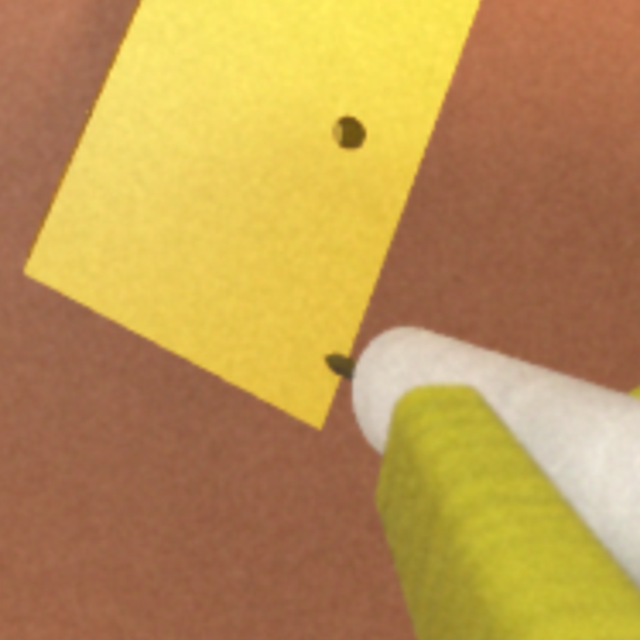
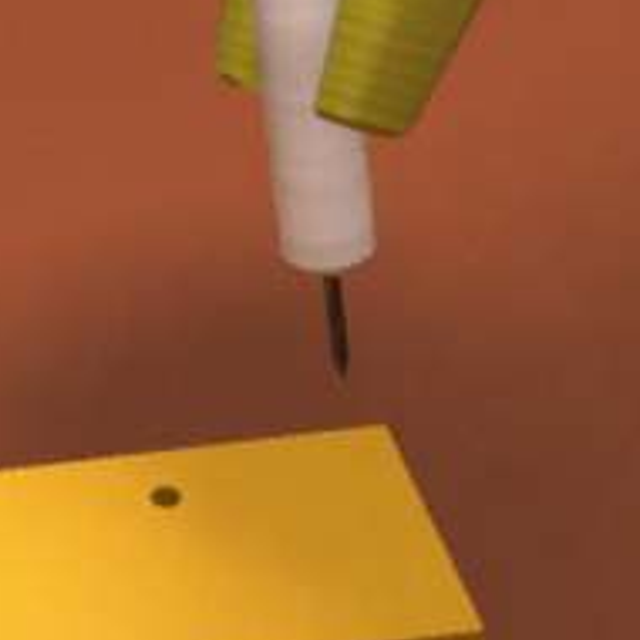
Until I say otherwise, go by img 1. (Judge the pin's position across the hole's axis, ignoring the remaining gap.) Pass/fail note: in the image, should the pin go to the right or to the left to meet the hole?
To the right
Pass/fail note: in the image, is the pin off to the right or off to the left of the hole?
Off to the left
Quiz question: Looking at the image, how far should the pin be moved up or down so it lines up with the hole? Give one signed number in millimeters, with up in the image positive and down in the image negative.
+20.2 mm
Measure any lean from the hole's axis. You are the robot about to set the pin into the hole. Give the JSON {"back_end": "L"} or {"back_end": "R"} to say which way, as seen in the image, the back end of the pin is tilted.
{"back_end": "R"}
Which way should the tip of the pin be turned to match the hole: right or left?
Right
